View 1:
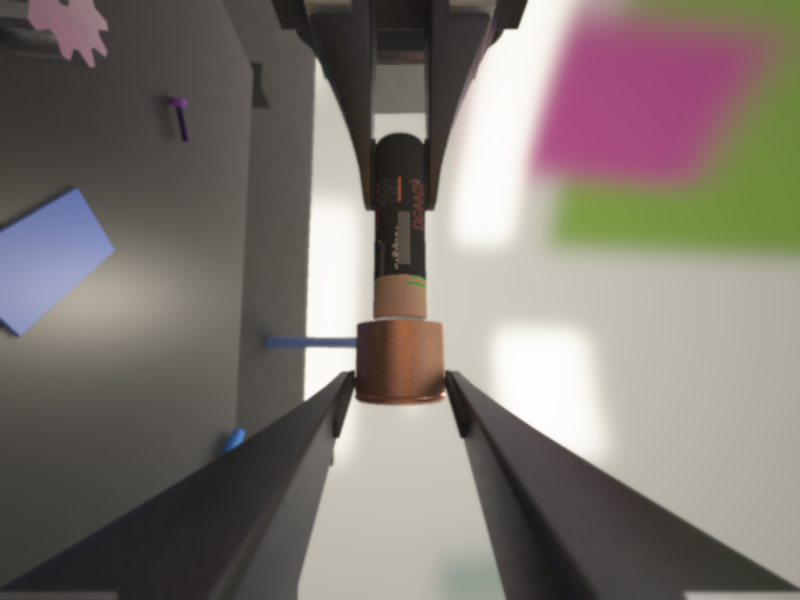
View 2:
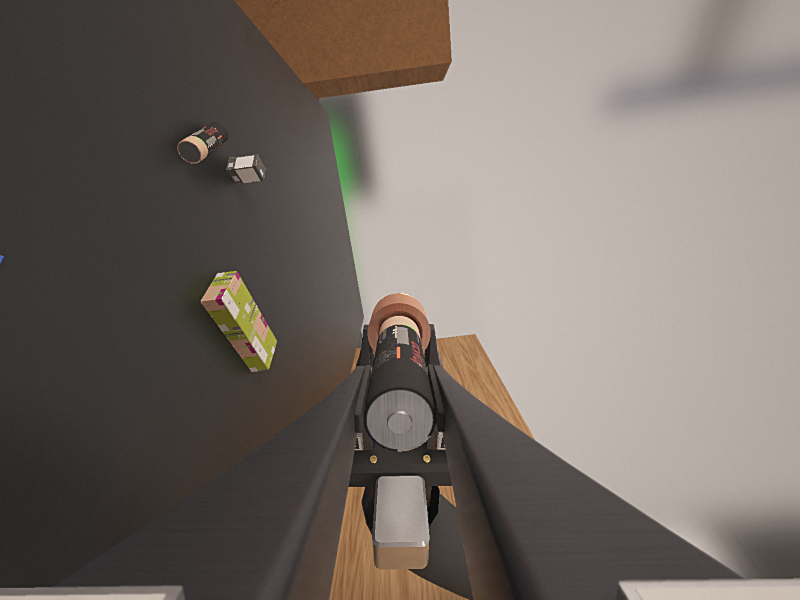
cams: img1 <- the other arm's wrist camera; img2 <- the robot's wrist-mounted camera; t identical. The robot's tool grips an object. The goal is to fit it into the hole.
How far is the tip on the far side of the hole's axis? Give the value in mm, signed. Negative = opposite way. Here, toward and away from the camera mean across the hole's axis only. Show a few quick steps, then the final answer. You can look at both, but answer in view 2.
View 2: tip at x=399, y=335, hole at x=399, y=333
View 1: tip at x=400, y=319, hole at x=400, y=325
Let g be the gap along the axis, d the offset away from view 2's camera, and s the offset to the right in view 2
s ≈ 0.0 mm
In view 2 it looks 0.6 mm out along the axis: 0.32 g + 0.95 d = 0.6
In view 1 it looks 2.0 mm out along the axis: 0.99 g + 0.11 d = 2.0
Solving: g = 2.0 mm, d = -0.1 mm
Answer: -0.1
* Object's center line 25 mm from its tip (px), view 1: x=400, y=249
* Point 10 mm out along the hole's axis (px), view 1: x=400, y=296
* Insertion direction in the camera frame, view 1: [0.00, 0.98, -0.19]
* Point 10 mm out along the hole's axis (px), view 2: x=399, y=341
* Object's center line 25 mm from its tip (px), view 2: x=399, y=357
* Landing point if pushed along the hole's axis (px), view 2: x=399, y=333
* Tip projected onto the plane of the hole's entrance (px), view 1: x=400, y=325
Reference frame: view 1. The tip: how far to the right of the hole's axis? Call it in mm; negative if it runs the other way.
0.0
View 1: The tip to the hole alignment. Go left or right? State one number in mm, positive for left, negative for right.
0.0
